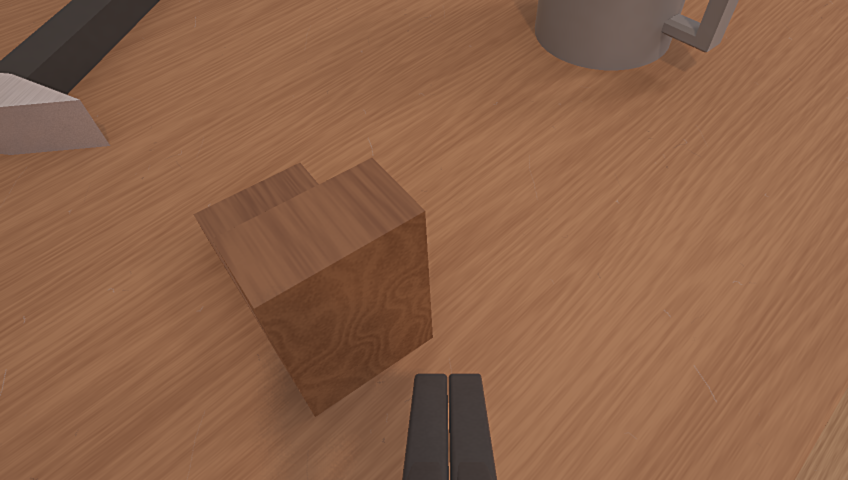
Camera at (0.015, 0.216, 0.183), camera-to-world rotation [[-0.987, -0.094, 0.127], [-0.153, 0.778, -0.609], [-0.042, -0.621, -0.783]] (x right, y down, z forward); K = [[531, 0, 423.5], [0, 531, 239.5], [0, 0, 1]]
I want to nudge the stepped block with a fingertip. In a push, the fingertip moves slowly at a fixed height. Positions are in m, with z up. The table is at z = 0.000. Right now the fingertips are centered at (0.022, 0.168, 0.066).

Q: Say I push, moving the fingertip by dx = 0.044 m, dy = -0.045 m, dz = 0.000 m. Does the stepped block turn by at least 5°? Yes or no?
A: No

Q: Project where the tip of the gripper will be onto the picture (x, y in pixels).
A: (315, 223)

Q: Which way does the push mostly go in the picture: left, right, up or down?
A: up

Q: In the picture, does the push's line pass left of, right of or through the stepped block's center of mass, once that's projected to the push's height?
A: Through it

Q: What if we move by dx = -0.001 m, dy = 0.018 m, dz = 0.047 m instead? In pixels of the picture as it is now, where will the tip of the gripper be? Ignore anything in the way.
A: (439, 383)

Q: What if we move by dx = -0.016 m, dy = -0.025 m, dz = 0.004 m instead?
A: (526, 297)
